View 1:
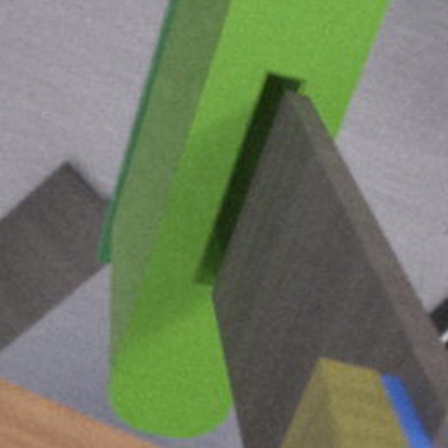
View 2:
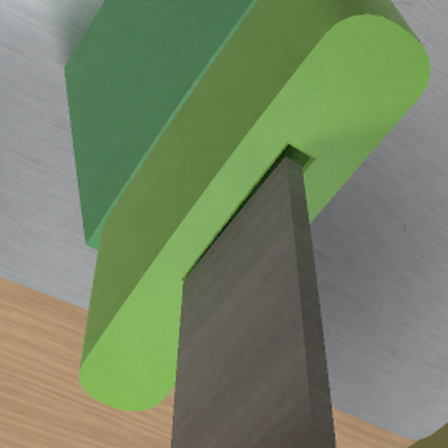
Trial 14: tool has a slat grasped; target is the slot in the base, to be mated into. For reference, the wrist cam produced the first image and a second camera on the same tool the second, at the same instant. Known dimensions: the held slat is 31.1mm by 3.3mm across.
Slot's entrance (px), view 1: (246, 189)
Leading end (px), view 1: (257, 199)
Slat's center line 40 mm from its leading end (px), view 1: (309, 351)
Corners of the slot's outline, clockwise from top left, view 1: (268, 74), (302, 83), (226, 291), (195, 284)
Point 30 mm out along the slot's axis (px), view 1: (270, 297)
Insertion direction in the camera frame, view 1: [0.04, -0.49, 0.87]
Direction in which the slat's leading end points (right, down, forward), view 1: [0.01, -0.47, 0.88]
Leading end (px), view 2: (239, 225)
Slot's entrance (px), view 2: (245, 220)
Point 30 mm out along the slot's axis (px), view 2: (255, 326)
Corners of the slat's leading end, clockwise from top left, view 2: (285, 155), (301, 165), (198, 288), (183, 280)
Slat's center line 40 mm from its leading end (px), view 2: (240, 384)
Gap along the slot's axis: 2.7 mm
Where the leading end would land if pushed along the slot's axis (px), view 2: (238, 217)
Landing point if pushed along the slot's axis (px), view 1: (255, 190)
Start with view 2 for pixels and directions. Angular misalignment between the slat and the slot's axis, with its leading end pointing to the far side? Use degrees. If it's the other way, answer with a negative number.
-0.7
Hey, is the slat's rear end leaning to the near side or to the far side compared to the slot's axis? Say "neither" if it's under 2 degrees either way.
neither
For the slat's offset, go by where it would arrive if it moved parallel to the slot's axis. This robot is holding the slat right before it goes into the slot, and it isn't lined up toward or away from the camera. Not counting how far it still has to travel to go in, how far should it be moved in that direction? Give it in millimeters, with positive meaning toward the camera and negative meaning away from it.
-0.8 mm
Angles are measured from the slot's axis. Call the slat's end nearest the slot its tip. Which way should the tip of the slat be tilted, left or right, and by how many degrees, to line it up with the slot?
Left, 2.2 degrees
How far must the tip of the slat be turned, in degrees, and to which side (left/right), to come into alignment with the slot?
2.2 degrees, left
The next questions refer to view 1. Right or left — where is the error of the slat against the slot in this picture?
Right
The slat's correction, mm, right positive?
-1.2 mm
